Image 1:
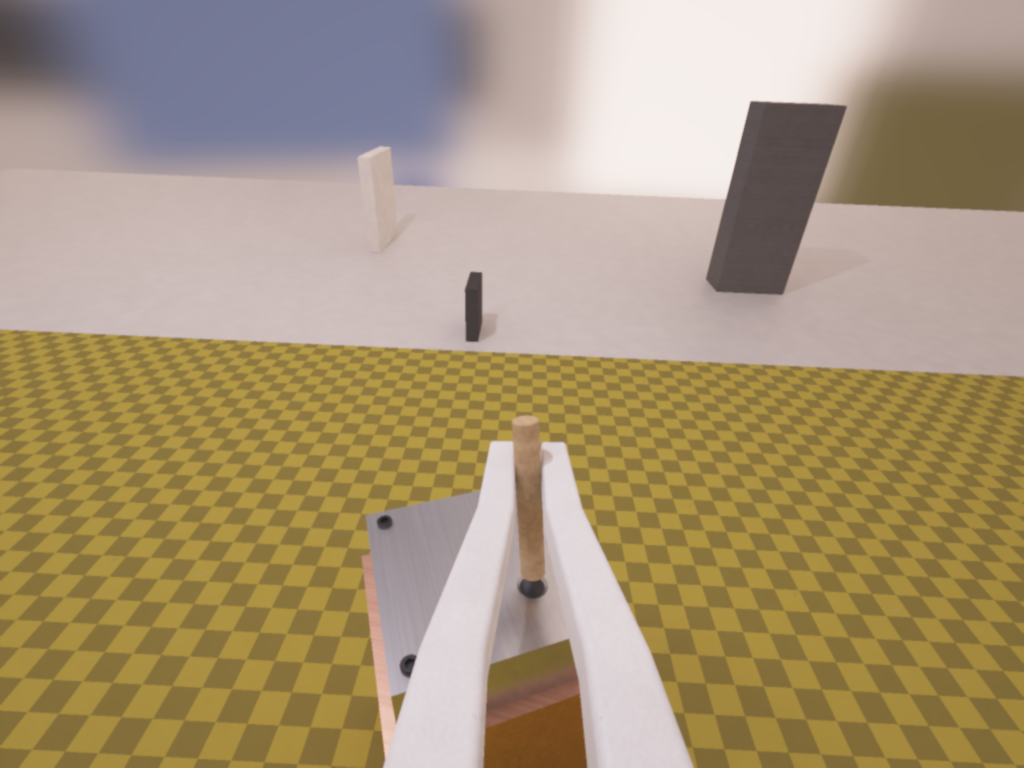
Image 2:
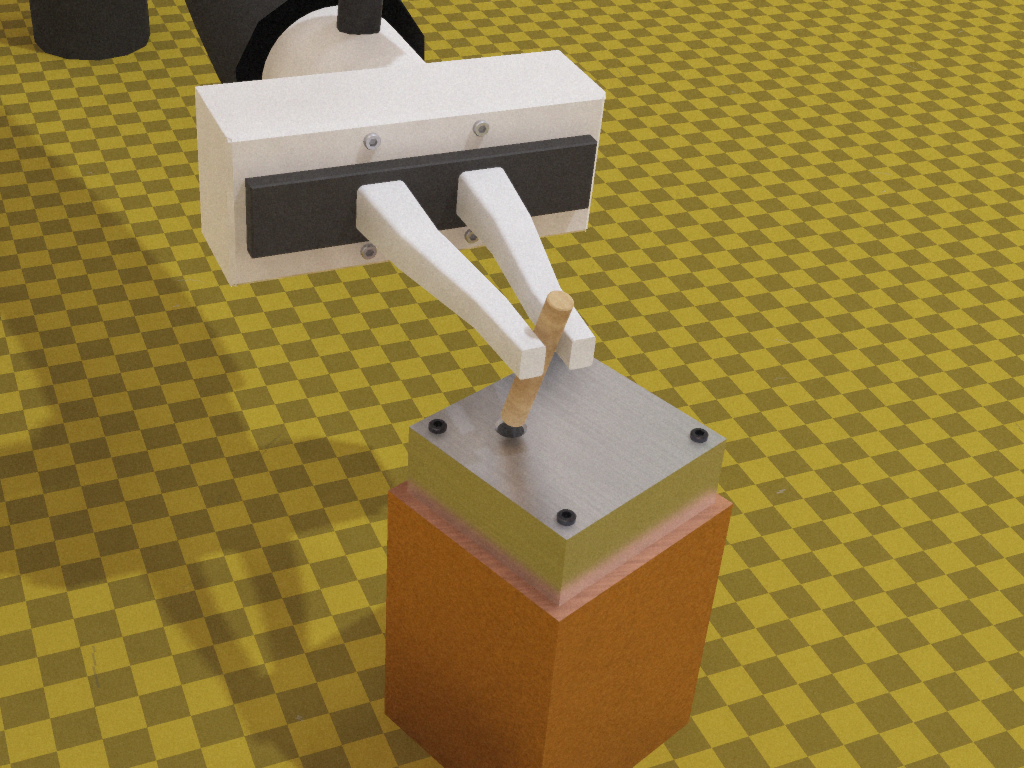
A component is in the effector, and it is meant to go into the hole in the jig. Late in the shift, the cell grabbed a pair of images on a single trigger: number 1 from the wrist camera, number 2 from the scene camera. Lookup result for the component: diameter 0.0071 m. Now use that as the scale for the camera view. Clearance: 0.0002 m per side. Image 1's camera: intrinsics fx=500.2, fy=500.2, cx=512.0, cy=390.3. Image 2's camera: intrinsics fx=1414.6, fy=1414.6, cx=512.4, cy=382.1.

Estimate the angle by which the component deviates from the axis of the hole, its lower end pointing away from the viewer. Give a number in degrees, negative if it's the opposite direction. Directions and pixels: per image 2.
+12
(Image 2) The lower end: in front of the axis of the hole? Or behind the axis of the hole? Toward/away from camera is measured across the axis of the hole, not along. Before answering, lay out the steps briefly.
Image 2: lower end at (512, 417), hole at (510, 427)
Image 1: lower end at (532, 573), hole at (532, 585)
Let g be the gap along the axis, d the offset away from image 2's camera, and s the offset to the right in image 2
s ≈ 0.4 mm
In image 2 it looks 2.7 mm out along the axis: 0.79 g + 0.61 d = 2.7
In image 1 it looks 3.0 mm out along the axis: 0.6 g - 0.75 d + 0.29 s = 3.0
Solving: g = 3.9 mm, d = -0.7 mm
So: In front
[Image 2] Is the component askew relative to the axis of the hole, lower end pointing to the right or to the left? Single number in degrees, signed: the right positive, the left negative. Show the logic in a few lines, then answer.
Lower end at (512, 417)
30 mm back along its center line: (542, 344)
If it were straight, that would be at (520, 325)
The difference has a component of 23.6 px to the right
At about 3.88 px/mm, that's 23.6 / 3.88 = 6.1 mm
Its upper end leans asin(6.1 / 30) = 12° that way, so its lower end points to the left
So: -12
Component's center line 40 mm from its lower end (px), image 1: (526, 443)
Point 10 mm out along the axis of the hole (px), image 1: (534, 562)
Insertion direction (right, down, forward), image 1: [-0.03, 0.84, 0.53]
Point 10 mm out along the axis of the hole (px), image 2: (513, 398)
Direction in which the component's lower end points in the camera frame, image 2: [-0.25, 0.64, 0.72]
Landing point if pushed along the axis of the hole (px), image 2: (512, 429)
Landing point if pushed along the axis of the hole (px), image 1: (532, 582)
